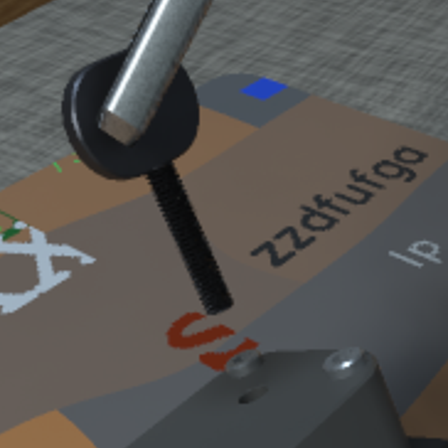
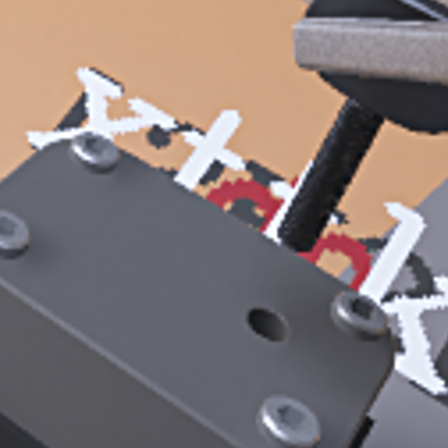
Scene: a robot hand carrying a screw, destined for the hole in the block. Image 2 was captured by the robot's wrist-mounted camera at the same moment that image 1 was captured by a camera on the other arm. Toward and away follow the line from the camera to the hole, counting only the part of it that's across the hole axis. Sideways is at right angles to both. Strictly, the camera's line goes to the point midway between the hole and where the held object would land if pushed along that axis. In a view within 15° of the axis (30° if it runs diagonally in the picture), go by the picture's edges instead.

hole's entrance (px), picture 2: [268, 324]
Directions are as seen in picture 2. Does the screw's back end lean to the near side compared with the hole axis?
yes
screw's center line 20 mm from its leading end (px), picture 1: [151, 151]
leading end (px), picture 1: [220, 308]
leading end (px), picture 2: [294, 239]
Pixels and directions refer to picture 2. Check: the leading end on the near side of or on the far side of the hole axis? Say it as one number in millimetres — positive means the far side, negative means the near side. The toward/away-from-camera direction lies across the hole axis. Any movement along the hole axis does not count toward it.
-3.6
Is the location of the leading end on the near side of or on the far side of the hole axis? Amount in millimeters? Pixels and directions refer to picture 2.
3.6 mm to the near side
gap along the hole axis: 13.9 mm
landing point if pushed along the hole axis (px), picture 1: [264, 399]
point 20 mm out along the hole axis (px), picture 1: [188, 263]
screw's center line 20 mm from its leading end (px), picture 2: [376, 89]
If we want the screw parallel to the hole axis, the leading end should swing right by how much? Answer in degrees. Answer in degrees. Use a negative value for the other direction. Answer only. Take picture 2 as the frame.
1.2
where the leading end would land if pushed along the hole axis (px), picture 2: [245, 335]
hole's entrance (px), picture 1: [253, 394]
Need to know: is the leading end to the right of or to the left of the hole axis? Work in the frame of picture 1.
right
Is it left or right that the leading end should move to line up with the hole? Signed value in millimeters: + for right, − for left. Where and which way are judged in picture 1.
-1.2
